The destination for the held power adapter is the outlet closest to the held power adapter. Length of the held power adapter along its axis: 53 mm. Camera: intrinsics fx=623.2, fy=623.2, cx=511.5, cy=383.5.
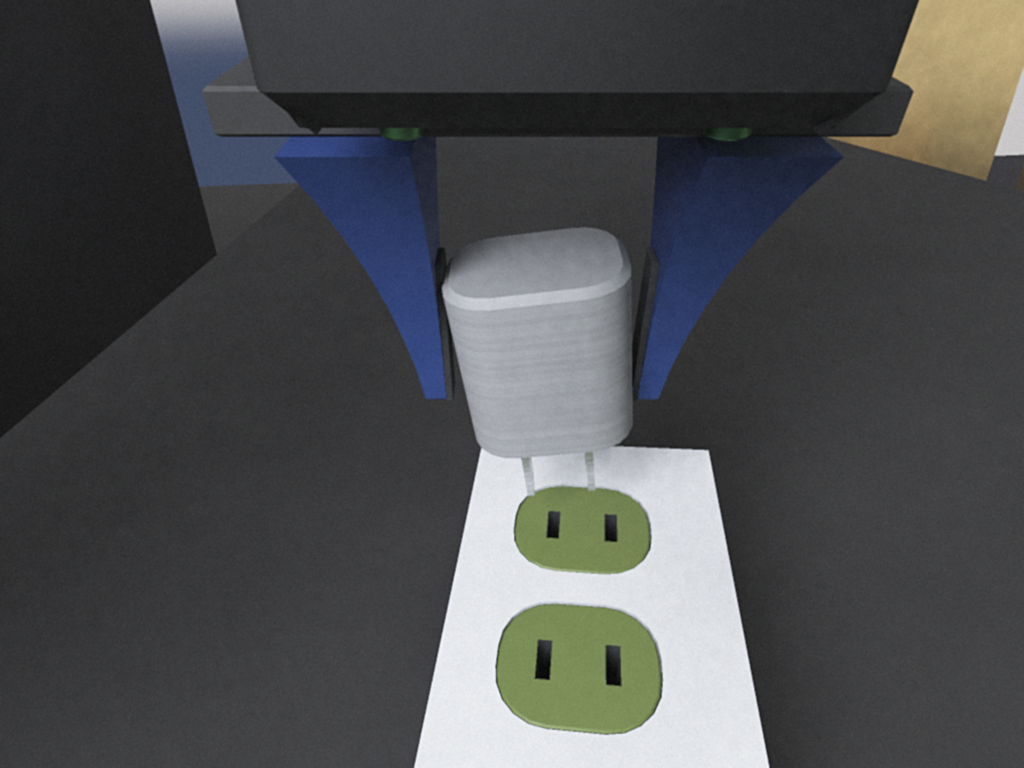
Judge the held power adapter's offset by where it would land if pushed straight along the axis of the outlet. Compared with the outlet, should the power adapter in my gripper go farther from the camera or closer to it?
It should go closer to the camera.
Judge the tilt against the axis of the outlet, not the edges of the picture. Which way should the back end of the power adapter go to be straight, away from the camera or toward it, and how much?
Away from the camera, 1.7 degrees.
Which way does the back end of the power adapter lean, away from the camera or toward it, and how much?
Toward the camera, 1.7 degrees.
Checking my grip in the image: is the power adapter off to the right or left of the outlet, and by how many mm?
Left, 5 mm
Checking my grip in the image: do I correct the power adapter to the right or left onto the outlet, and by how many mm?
Right, 5 mm
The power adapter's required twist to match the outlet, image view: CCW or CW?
CW
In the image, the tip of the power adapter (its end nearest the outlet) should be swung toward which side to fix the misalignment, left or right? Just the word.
left
